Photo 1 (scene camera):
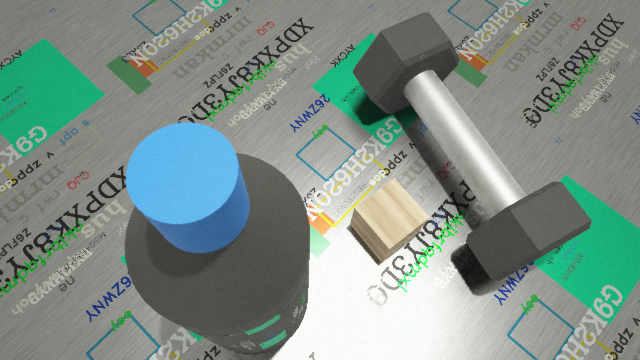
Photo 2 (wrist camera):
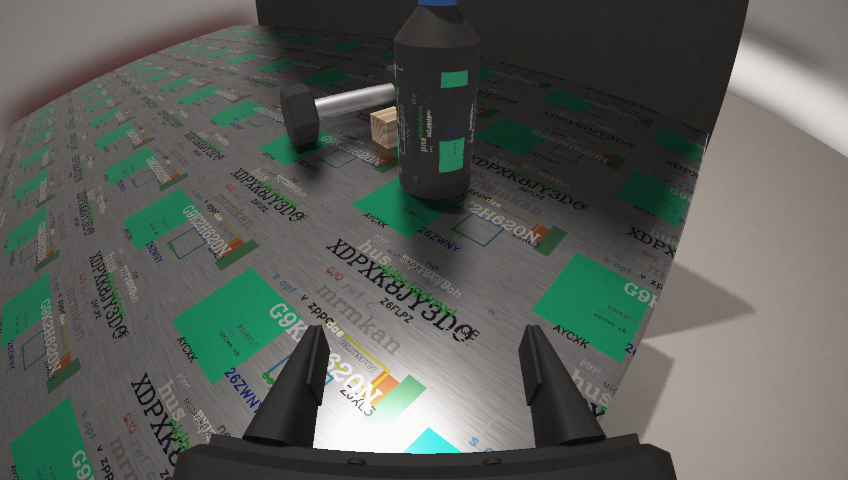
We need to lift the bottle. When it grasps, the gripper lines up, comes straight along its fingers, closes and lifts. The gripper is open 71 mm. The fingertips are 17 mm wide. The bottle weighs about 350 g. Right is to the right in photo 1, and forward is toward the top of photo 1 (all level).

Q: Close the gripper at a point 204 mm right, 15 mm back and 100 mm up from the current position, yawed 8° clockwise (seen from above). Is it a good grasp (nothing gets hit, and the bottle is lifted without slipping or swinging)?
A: No
